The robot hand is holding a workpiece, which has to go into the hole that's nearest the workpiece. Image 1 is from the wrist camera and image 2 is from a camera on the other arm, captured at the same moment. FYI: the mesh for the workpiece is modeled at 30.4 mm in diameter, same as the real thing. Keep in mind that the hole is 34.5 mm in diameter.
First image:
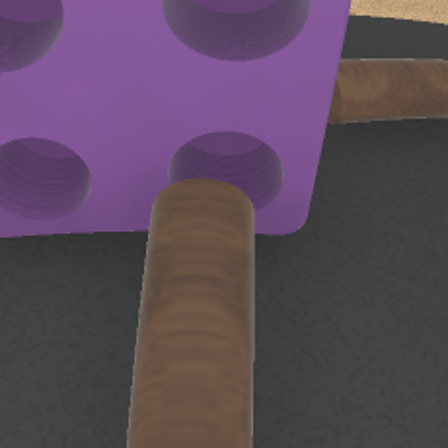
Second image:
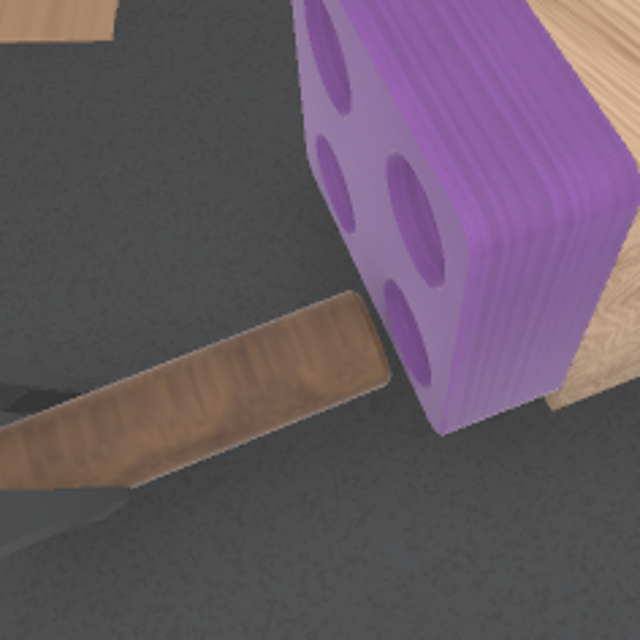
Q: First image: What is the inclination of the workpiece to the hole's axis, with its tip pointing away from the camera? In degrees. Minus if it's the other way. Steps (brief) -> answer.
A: Tip at x=203, y=208
50 mm back along its center line: x=194, y=352
If it were straight, that would be at x=197, y=341
The difference has a component of 11.2 px away from the camera
At about 2.21 px/mm, that's 11.2 / 2.21 = 5.1 mm
Its tail end leans asin(5.1 / 50) = 6° that way, so its tip points towards the camera
Answer: -6
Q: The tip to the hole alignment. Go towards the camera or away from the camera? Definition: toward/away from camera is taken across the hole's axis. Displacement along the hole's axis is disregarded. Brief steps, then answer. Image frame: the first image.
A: The first image: tip at x=203, y=208, hole at x=225, y=176
The second image: tip at x=374, y=334, hole at x=406, y=333
Let g be the gap along the axis, d the offset away from the first image's camera, and s the offset to the right in the first image
s ≈ -6.5 mm
In the first image it looks 9.9 mm out along the axis: 0.62 g + 0.78 d + 0.02 s = 9.9
In the second image it looks 9.2 mm out along the axis: 0.98 g + 0.19 d - 0.09 s = 9.2
Solving: g = 7.4 mm, d = 6.9 mm
Answer: Towards
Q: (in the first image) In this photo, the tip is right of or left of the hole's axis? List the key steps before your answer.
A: Tip at x=203, y=208, hole at x=225, y=176
Gap along the axis ≈ 7.5 mm
Pushed straight in, it lands at x=203, y=193
Its miss has a component of 21.6 px left
Scale that way ≈ 3.33 px/mm
Offset = 21.6 / 3.33 = 6.5 mm
Answer: Left
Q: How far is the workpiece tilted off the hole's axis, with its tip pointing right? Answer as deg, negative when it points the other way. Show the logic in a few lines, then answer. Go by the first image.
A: Tip at x=203, y=208
50 mm back along its center line: x=194, y=352
If it were straight, that would be at x=197, y=341
The difference has a component of 3.2 px left
At about 3.96 px/mm, that's 3.2 / 3.96 = 0.8 mm
Its tail end leans asin(0.8 / 50) = 1° that way, so its tip points right
Answer: 1
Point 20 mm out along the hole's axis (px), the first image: x=225, y=220
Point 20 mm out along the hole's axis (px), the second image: x=342, y=357
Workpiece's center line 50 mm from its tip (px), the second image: x=216, y=397
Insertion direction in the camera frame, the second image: [0.93, -0.33, 0.18]
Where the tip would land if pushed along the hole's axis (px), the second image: x=397, y=326
